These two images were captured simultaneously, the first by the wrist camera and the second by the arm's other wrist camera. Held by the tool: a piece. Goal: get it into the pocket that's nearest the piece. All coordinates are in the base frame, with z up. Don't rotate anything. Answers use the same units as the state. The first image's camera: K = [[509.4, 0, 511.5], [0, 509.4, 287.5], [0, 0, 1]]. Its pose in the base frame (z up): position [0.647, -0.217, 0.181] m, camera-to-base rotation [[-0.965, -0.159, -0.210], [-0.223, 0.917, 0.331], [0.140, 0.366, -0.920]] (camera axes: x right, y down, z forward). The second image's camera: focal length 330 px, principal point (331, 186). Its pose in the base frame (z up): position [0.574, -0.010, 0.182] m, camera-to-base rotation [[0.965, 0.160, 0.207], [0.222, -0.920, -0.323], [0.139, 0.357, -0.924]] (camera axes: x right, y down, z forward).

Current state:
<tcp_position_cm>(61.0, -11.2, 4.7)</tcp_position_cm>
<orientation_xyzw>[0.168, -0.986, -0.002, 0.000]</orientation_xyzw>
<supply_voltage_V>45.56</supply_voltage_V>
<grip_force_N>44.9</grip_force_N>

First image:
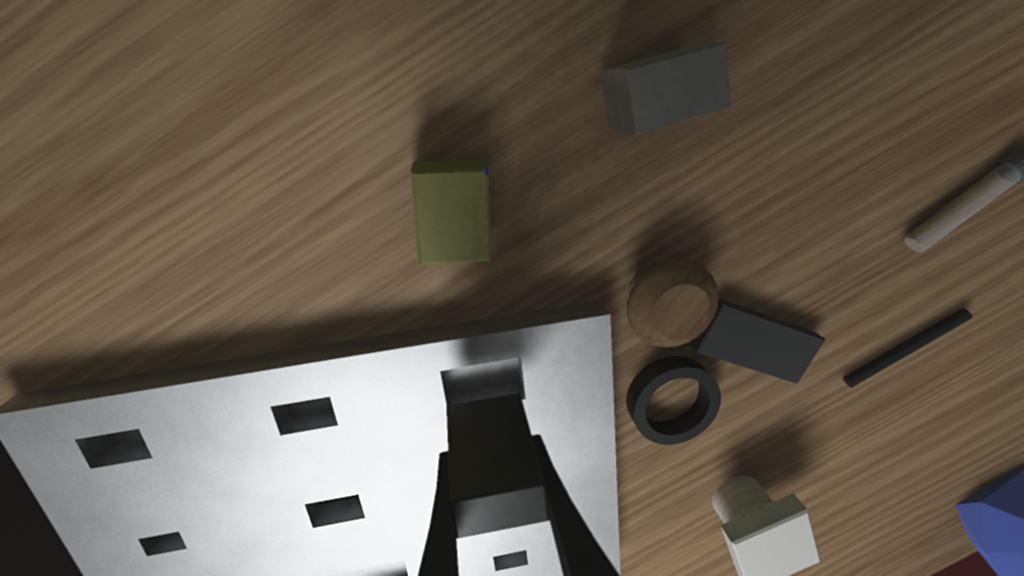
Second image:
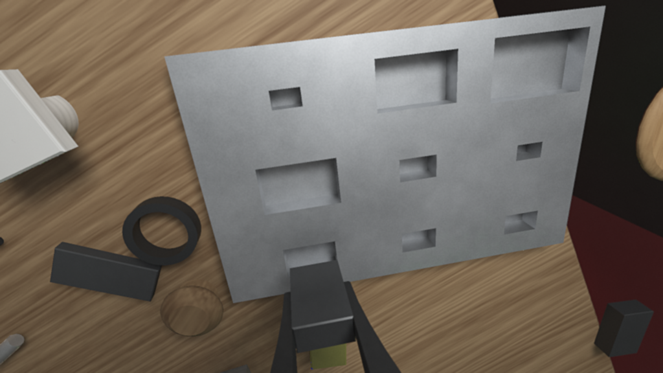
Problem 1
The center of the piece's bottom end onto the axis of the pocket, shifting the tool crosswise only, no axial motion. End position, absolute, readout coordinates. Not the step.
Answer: (60.9, -11.4, 4.7)
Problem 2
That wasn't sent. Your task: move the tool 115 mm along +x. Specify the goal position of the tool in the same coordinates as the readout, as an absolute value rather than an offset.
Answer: (72.5, -11.2, 4.7)
